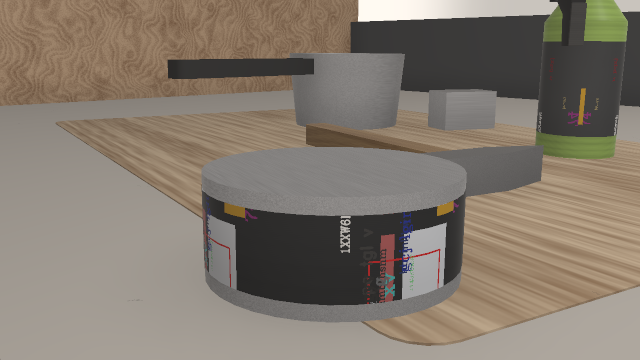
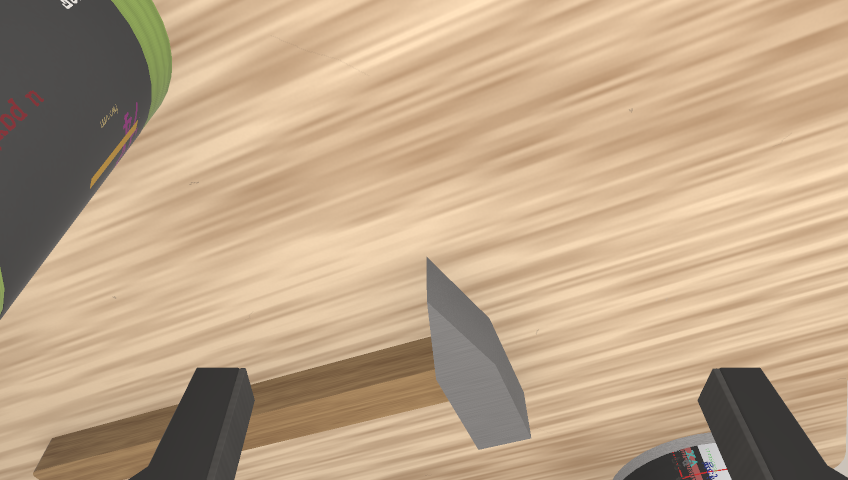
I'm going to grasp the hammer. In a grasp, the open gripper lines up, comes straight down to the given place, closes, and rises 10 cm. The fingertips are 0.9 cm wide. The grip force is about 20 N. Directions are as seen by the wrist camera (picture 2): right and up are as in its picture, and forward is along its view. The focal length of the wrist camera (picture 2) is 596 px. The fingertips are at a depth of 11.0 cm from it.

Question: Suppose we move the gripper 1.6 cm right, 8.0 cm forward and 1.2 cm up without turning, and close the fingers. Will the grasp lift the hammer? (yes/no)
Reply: yes

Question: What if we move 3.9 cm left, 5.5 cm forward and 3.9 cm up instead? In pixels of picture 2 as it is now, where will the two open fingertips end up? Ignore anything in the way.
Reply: (166, 194) and (469, 195)

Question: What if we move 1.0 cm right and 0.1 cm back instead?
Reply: (305, 384) and (760, 384)
